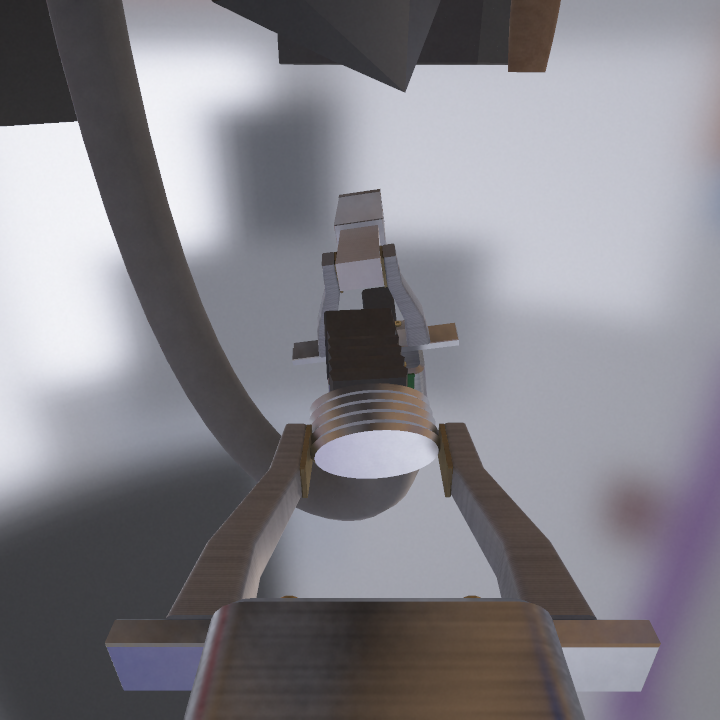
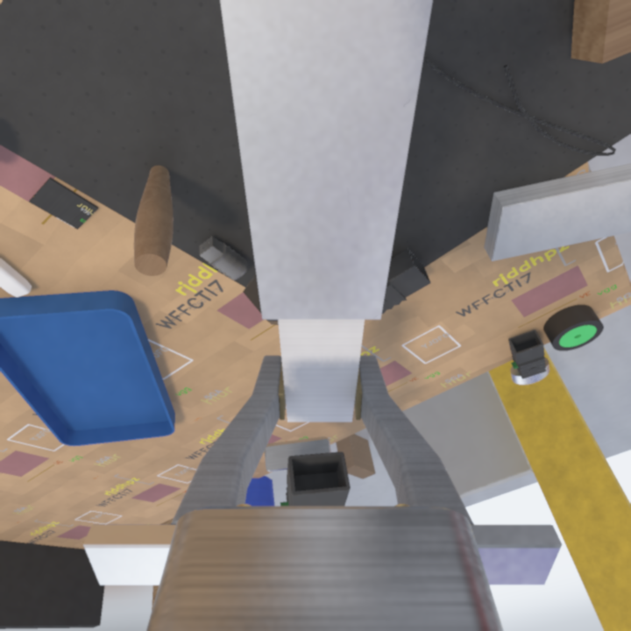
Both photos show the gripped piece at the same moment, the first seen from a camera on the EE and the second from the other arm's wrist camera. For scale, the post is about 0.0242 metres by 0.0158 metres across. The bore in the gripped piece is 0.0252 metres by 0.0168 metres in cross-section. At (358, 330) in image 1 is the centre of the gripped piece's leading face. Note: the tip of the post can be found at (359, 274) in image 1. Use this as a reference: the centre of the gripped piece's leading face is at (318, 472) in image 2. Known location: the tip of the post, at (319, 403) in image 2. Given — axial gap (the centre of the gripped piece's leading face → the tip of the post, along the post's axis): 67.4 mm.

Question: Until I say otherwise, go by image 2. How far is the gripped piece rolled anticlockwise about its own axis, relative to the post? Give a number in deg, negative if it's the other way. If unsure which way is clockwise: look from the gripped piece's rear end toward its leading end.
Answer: -7
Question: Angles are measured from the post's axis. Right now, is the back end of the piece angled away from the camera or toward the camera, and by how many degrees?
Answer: Toward the camera, 3 degrees
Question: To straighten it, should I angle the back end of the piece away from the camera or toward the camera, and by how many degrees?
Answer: Away from the camera, 3 degrees
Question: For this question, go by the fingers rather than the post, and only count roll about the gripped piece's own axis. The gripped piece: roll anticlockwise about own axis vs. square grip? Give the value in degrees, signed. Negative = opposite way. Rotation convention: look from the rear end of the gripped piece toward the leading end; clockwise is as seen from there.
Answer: 0
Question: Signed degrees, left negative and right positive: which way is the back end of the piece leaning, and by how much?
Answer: -5°
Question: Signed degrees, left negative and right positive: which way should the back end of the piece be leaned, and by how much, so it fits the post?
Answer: +5°
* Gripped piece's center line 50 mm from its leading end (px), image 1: (368, 397)
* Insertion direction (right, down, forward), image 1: [0.01, -0.49, 0.87]
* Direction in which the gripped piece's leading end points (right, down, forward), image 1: [-0.08, -0.53, 0.85]
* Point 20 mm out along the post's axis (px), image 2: (319, 427)
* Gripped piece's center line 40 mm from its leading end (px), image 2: (312, 504)
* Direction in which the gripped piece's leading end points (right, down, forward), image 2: [0.08, -0.68, -0.73]
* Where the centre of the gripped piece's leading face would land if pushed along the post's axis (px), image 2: (319, 403)
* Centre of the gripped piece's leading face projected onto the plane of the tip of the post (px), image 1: (359, 274)
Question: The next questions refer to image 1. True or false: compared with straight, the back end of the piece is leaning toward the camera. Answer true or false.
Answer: false
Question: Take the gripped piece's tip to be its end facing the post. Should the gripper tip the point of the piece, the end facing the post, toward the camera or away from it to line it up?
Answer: Away from it
